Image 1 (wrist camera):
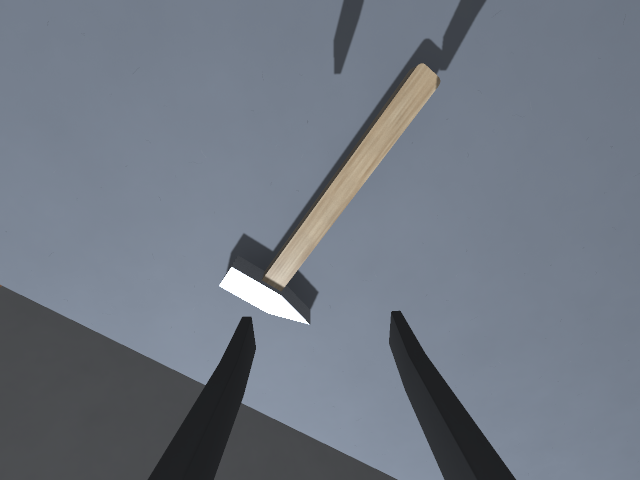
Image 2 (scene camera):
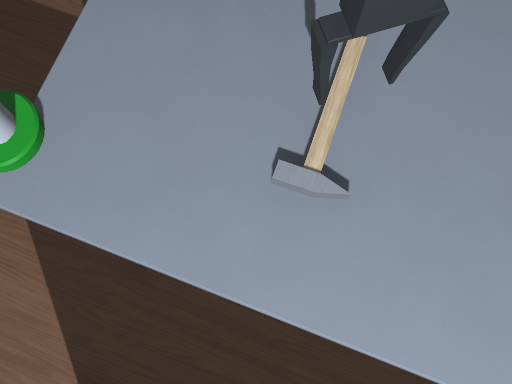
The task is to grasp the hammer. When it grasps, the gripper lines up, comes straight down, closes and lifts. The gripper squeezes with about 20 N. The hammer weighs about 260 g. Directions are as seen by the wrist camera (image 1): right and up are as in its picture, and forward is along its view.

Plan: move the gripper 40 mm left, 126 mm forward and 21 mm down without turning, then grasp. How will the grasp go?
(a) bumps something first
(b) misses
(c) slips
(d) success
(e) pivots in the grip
d
